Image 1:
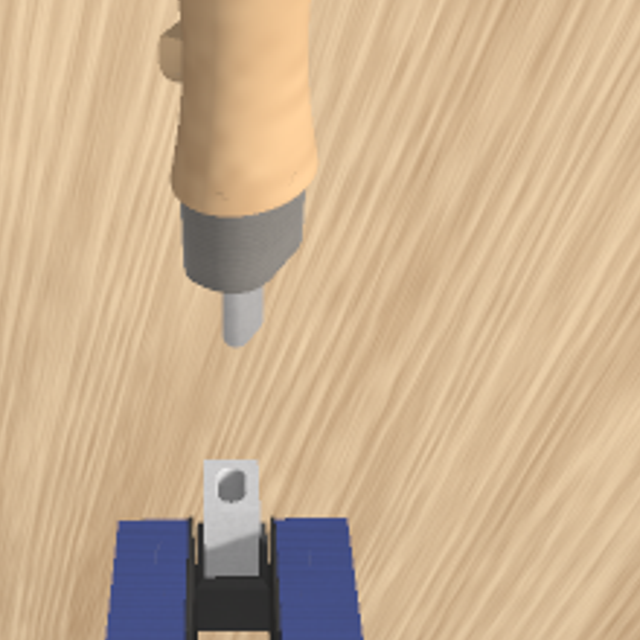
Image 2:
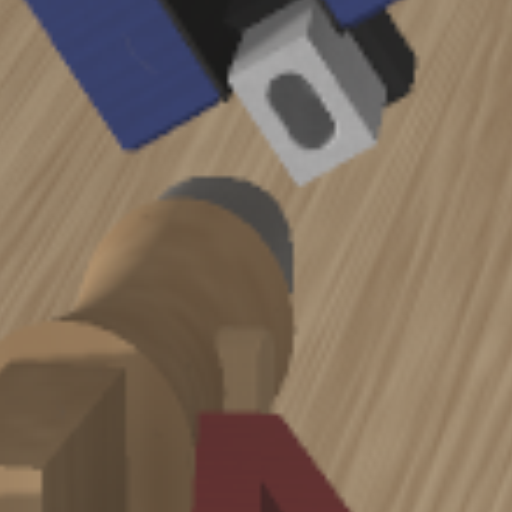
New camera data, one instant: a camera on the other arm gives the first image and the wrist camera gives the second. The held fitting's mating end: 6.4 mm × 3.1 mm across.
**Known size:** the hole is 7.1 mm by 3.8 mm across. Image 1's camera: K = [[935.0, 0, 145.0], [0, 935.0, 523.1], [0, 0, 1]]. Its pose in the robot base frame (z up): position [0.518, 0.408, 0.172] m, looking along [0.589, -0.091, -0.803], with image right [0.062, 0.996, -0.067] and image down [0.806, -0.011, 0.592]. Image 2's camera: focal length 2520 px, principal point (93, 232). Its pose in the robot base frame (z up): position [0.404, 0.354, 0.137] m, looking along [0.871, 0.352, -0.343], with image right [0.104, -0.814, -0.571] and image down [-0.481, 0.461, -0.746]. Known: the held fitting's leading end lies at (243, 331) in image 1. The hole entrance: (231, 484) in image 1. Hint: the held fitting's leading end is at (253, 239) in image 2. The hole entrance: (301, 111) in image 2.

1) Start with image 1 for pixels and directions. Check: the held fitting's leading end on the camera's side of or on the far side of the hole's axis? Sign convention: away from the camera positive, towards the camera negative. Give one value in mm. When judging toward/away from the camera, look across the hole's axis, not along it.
0
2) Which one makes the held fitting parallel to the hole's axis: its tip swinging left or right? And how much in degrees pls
0°
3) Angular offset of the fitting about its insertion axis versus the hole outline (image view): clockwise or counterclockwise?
clockwise
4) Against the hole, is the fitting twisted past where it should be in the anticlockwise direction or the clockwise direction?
clockwise
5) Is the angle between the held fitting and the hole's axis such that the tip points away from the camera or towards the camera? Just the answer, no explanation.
Away
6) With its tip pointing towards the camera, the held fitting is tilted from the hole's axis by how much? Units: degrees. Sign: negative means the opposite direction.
-10
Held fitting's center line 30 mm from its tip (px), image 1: (244, 91)
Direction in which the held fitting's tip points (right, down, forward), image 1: [0.08, 0.61, 0.79]
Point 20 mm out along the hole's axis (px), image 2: (276, 204)
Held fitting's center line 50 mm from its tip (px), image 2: (69, 469)
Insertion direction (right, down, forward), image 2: [0.17, -0.39, 0.91]
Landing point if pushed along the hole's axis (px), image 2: (287, 123)
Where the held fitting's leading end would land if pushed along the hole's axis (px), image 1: (242, 483)
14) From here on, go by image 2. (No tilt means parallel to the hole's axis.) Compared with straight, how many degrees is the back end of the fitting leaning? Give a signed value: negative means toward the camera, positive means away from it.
-6°
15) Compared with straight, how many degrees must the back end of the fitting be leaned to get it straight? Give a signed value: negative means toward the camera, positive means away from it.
+6°
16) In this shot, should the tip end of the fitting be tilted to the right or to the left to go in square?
It should be tilted to the left.
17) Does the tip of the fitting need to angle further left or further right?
Further left
